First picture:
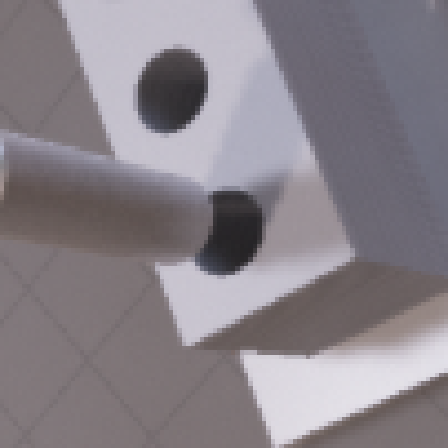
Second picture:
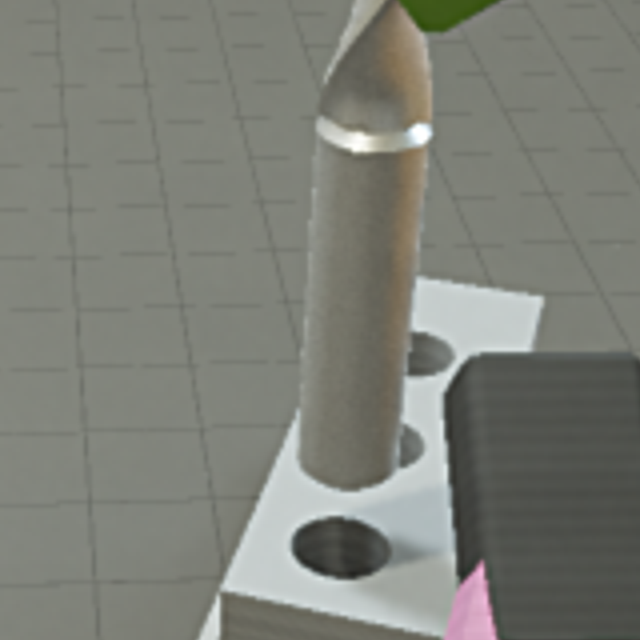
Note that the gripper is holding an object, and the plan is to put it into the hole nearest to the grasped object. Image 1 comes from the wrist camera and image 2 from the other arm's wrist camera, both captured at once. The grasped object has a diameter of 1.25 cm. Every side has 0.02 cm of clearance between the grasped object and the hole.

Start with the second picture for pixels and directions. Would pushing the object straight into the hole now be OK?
Yes. It's lined up and straight, so push it straight in.
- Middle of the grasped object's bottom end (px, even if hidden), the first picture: (178, 222)
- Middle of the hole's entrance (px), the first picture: (224, 232)
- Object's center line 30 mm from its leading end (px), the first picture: (51, 195)
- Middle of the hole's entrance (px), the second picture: (340, 547)
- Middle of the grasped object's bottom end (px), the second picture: (346, 467)
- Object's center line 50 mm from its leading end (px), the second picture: (375, 103)
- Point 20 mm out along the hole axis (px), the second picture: (350, 420)
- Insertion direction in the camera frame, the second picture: [0.02, 0.84, 0.54]
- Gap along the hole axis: 12.7 mm
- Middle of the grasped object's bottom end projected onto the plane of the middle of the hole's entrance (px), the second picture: (340, 546)
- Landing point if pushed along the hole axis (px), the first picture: (224, 231)
